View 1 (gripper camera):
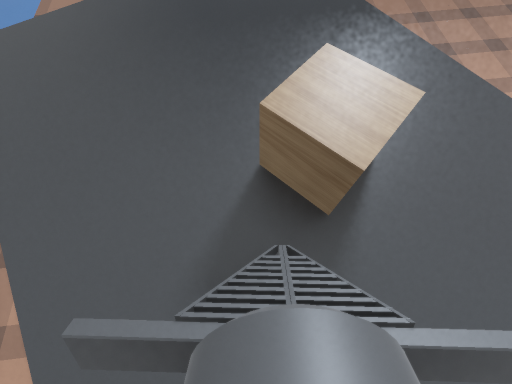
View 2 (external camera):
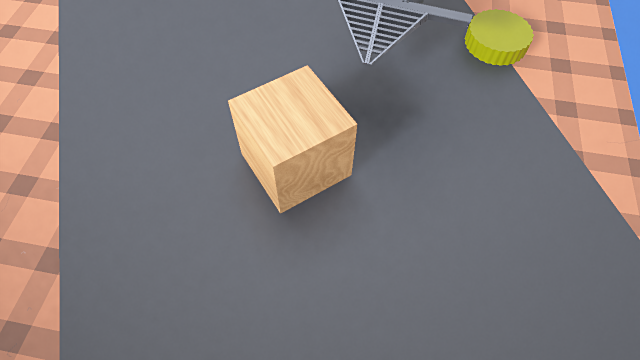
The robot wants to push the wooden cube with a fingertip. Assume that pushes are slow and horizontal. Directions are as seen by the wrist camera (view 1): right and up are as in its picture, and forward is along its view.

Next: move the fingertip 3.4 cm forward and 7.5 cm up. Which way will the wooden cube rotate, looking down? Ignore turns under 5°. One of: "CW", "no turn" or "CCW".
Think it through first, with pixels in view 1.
The push goes from [281, 248] to [275, 112].
In view 1, it goes mostly up.
The center of mass is at [327, 134]. Projected to the push's height, it's at [334, 119].
The push's line passes left of the center of mass.
Pushing up, left of the center of mass, turns it clockwise.
Answer: CW
